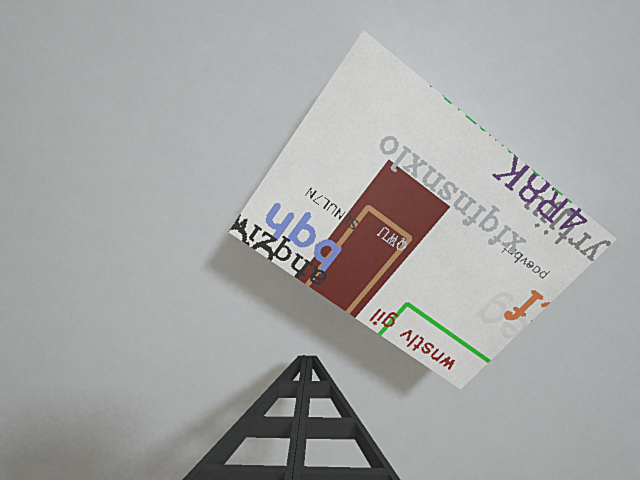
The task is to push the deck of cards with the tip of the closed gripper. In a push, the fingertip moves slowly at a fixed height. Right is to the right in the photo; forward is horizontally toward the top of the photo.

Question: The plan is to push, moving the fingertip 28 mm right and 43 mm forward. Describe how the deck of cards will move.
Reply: It slides along with almost no turn.
